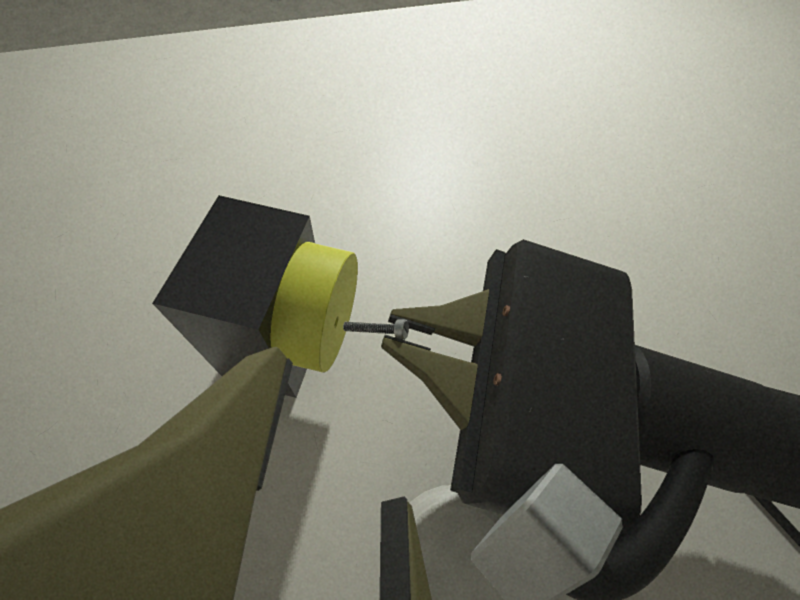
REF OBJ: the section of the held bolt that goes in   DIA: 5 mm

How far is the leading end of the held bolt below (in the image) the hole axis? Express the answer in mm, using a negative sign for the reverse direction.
0.9
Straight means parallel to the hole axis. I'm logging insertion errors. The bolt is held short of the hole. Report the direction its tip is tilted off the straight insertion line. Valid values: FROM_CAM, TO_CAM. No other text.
FROM_CAM
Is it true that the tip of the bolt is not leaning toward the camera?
Yes
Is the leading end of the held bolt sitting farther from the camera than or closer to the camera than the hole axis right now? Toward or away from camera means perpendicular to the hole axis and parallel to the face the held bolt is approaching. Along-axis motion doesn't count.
Closer
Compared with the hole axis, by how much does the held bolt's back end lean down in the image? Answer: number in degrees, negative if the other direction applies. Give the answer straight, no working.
-9
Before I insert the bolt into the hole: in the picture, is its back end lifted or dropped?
Lifted
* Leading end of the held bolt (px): (345, 326)
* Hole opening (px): (336, 322)
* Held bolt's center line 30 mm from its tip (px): (401, 329)
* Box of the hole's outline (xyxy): [334, 317, 338, 327]
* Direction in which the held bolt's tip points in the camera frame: [-0.93, -0.03, 0.36]
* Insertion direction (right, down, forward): [-0.97, -0.23, 0.07]
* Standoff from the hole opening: 7.1 mm
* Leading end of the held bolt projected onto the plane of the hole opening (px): (331, 323)
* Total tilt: 21 deg
